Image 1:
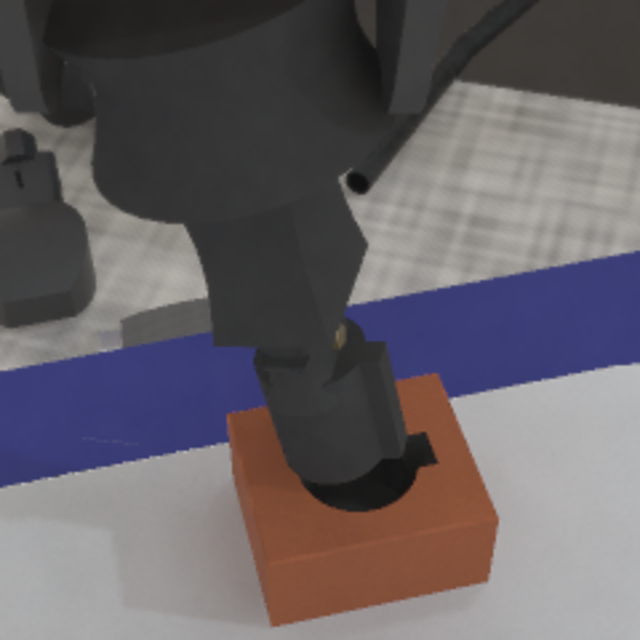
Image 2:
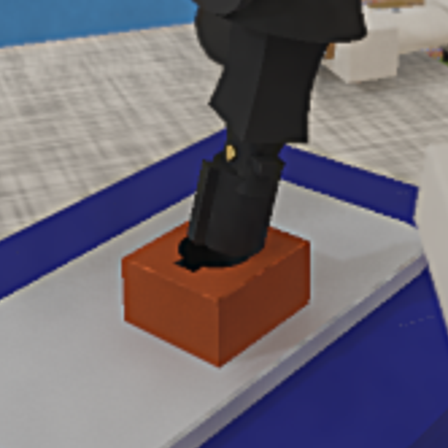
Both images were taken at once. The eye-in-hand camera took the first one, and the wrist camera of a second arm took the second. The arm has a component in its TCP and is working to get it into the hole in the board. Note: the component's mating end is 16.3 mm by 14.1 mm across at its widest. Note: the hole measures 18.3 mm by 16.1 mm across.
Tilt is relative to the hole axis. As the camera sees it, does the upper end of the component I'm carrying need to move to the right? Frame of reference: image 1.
Yes
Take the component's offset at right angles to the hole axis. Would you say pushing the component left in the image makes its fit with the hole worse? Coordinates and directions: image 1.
Yes
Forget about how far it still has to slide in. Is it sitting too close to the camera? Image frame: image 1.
No
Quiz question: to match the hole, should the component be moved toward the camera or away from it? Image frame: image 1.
Toward it
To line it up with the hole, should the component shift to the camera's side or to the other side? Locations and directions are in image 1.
the camera's side
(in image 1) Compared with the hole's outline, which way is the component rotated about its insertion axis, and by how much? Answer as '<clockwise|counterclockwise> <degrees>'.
clockwise 28.1
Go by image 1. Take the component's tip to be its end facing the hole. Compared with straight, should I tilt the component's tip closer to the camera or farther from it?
Farther from the camera.
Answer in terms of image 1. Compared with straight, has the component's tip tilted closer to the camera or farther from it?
Closer to the camera.
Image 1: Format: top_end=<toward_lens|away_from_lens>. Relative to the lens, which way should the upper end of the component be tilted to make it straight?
top_end=toward_lens
